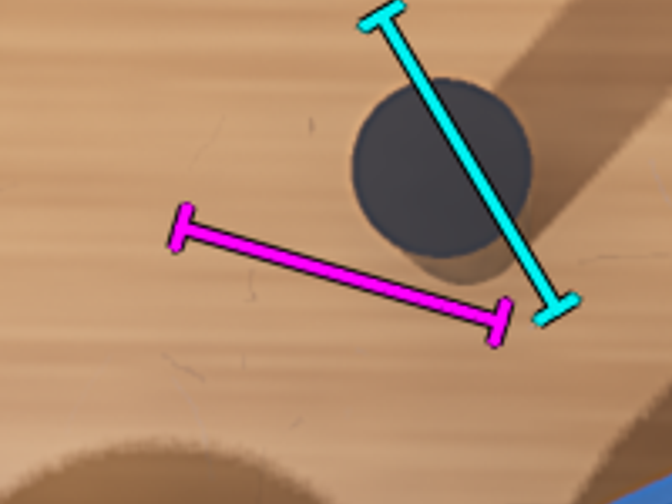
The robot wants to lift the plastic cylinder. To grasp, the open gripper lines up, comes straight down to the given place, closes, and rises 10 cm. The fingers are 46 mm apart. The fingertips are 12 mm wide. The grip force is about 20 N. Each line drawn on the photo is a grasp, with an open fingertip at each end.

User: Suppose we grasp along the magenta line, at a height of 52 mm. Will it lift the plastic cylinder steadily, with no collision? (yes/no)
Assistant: no
